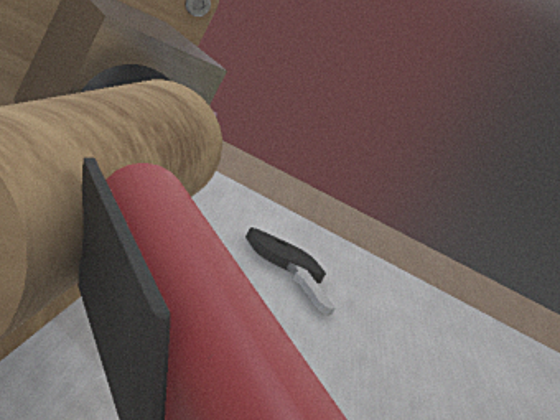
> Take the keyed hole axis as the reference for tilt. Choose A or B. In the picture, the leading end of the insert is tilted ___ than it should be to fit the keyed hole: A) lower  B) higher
A

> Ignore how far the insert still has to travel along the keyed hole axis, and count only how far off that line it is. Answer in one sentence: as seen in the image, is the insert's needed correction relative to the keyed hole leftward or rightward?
Its needed correction is leftward.

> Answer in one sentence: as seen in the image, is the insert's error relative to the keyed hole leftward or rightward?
Its error is rightward.

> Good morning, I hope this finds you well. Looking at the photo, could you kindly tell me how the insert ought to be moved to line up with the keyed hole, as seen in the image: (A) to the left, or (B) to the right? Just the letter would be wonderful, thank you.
A

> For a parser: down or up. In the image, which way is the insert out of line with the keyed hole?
up

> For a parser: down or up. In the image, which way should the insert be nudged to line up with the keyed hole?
down

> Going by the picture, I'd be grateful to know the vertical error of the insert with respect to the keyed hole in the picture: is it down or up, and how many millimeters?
Up, 1 mm

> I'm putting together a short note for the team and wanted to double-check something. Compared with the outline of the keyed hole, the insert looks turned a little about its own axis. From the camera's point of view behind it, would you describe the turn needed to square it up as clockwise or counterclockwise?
Clockwise

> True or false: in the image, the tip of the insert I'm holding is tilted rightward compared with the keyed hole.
True

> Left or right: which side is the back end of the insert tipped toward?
Left
